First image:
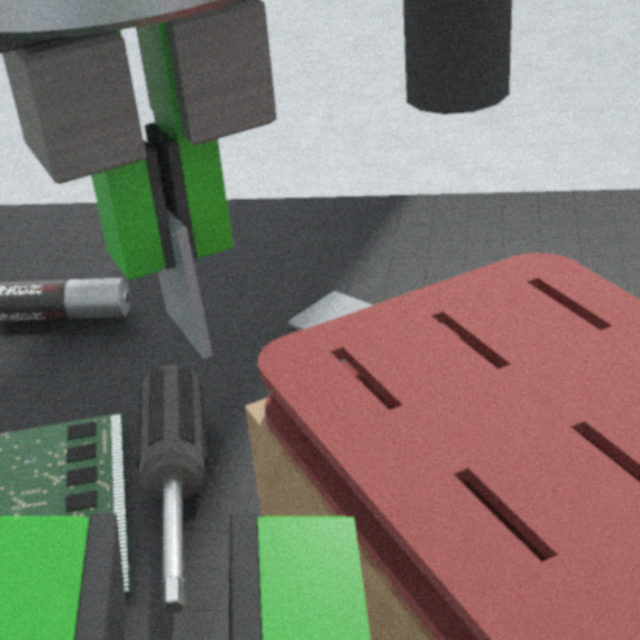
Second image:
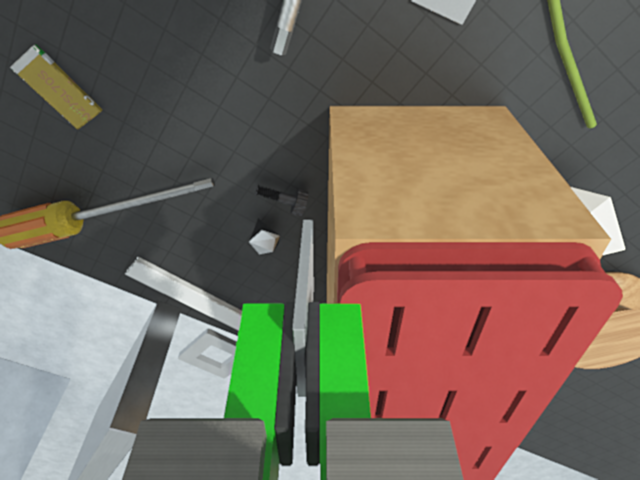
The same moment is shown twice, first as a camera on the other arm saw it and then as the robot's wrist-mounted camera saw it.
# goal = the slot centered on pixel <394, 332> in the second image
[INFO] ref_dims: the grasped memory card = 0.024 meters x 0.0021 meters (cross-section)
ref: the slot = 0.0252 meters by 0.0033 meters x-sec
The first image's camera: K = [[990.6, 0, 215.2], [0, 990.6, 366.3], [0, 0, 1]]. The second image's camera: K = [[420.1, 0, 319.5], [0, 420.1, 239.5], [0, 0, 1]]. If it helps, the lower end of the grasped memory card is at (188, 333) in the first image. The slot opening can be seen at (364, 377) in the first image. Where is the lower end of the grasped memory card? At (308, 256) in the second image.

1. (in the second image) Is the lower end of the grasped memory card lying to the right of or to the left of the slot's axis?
Left

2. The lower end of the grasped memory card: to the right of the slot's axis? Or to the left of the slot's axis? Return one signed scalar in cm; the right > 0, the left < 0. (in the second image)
-2.22

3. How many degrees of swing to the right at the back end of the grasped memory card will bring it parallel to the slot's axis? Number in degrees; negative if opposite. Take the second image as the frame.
2

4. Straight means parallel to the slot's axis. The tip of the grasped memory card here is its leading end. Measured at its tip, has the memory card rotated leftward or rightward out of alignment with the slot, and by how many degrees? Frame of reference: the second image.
Rightward, 2°

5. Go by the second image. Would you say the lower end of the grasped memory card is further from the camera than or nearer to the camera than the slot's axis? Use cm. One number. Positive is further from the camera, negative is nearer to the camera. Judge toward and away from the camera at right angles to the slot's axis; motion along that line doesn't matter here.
-3.73

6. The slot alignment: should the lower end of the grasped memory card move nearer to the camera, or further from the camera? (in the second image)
Further
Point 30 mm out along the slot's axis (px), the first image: (356, 250)
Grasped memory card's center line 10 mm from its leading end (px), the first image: (180, 296)
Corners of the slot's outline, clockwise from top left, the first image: (329, 351), (342, 346), (403, 405), (389, 410)
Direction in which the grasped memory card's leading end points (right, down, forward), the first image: [0.16, 0.81, 0.57]
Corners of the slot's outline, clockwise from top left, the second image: (393, 306), (405, 306), (395, 355), (385, 355)
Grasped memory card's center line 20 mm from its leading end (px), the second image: (304, 318)
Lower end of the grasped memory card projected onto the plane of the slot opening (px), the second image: (309, 251)
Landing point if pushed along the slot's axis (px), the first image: (190, 340)
